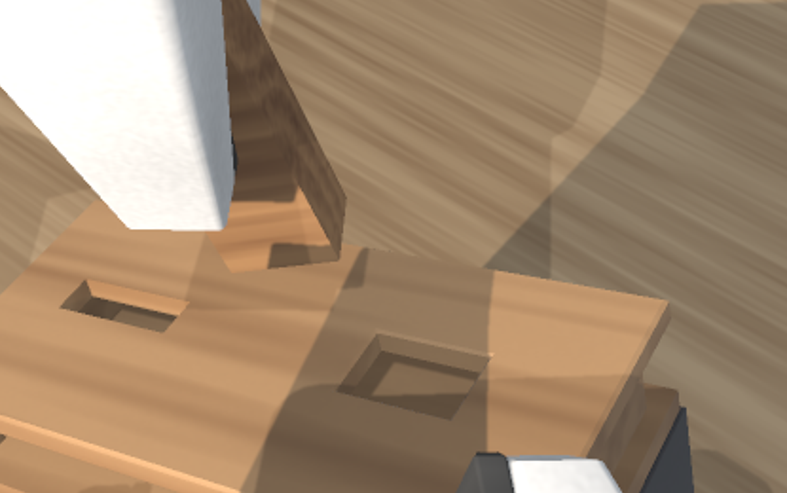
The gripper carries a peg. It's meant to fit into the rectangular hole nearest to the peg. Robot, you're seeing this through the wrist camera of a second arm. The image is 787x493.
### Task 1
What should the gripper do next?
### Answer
Swing the peg's rear end 9° right and 13° away from the camera, pivoting on its tip. Turn it 20° clockwise, as seen from its rear end. Move the peg 8.1 mm right and 8.5 mm towards the camera. Then guide it straight in.
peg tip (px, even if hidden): (291, 239)
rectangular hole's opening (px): (411, 372)
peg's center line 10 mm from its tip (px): (255, 176)
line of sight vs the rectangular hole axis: 48°
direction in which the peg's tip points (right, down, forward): [0.41, 0.61, 0.68]
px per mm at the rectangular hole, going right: 10.3
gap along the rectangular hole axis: 13.1 mm
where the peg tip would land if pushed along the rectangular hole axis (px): (318, 337)
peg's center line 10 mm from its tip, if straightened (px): (268, 156)
